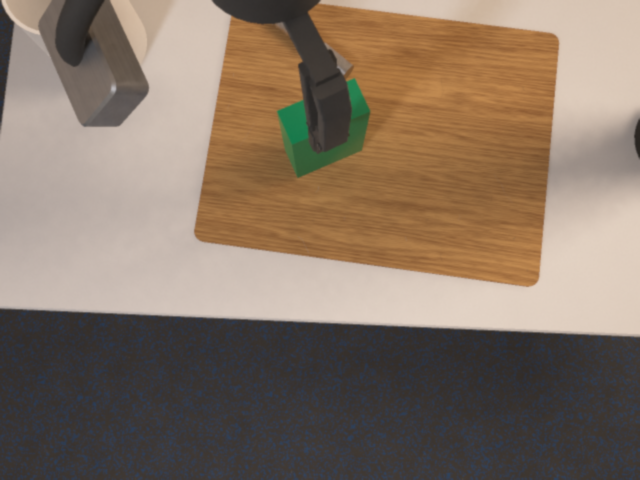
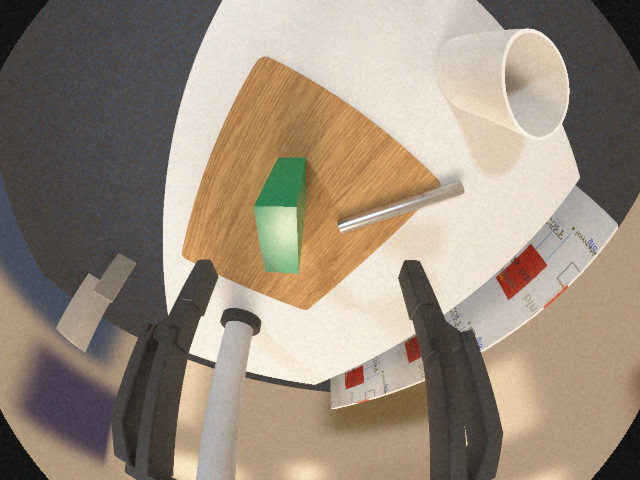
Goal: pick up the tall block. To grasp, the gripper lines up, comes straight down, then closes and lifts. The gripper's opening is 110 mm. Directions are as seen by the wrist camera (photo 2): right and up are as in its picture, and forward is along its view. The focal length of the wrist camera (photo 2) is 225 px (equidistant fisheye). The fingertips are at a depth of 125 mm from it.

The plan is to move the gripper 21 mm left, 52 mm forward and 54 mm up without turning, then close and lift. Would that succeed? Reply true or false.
true

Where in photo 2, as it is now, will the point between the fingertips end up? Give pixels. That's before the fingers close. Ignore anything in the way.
(283, 194)

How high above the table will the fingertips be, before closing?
75 mm
